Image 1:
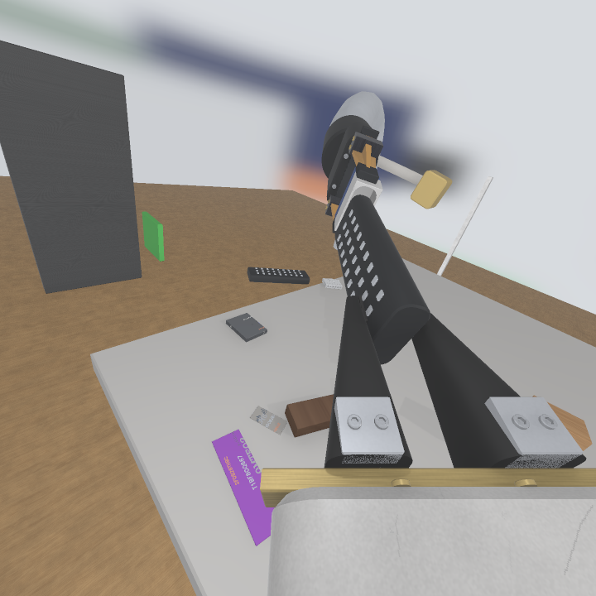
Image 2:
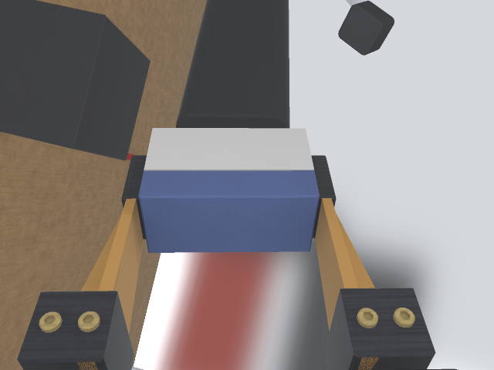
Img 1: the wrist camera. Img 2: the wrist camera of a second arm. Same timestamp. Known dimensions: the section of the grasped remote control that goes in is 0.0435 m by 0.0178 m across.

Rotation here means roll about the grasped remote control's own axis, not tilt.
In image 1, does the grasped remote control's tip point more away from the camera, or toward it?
Away
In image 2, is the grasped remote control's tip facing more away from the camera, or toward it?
Toward
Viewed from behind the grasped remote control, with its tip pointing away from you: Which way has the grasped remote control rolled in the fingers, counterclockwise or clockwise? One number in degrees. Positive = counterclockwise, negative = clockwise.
-19
